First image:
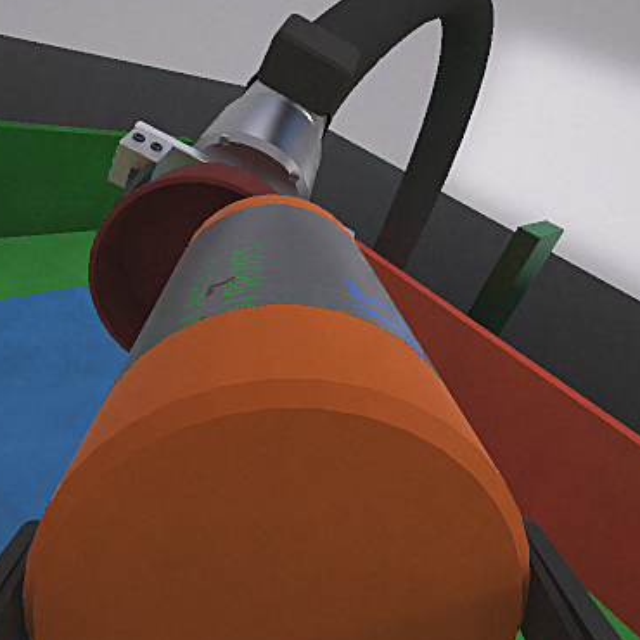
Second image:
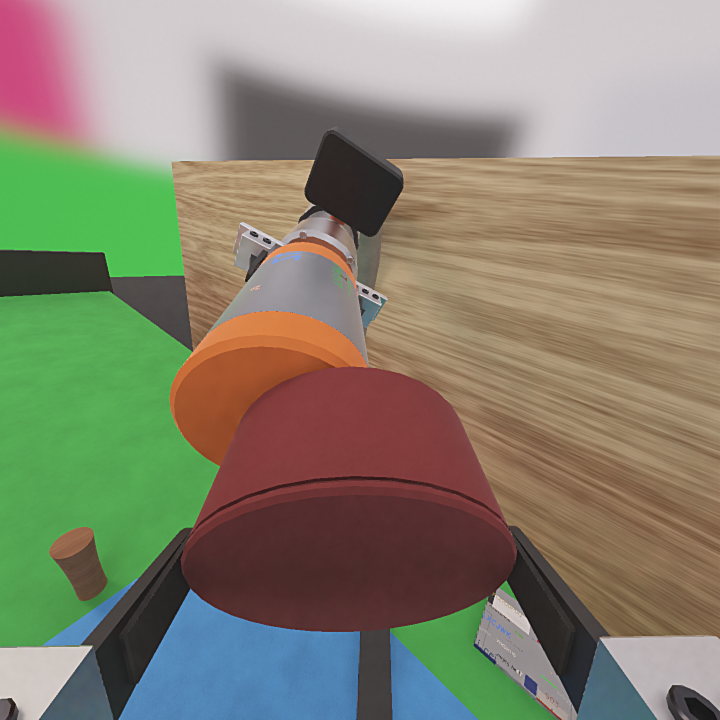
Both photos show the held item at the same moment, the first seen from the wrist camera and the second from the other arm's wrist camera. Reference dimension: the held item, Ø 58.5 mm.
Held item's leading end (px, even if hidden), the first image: [272, 283]
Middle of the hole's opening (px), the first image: [196, 281]
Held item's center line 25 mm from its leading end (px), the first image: [273, 317]
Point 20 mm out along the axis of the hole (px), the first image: [183, 307]
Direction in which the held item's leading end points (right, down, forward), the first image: [-0.06, -0.22, 0.97]
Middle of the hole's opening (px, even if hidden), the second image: [351, 457]
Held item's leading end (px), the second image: [276, 425]
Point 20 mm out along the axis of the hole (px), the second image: [351, 411]
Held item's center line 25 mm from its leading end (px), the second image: [288, 373]
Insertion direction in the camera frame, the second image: [0.03, 0.55, -0.83]
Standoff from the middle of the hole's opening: 2 mm
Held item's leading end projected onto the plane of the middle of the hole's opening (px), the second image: [274, 431]
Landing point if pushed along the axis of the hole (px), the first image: [272, 280]
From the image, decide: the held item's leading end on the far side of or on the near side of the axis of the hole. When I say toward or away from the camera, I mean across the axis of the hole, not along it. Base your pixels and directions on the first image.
Near side
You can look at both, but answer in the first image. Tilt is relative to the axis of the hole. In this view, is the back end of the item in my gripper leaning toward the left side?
No
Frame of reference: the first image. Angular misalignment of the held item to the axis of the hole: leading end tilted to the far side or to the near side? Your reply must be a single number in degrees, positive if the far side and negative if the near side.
1
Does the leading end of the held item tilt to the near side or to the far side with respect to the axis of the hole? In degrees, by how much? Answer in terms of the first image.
1° to the far side
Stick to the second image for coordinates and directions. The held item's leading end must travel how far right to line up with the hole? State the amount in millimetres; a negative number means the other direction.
23
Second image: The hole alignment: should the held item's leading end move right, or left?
Right
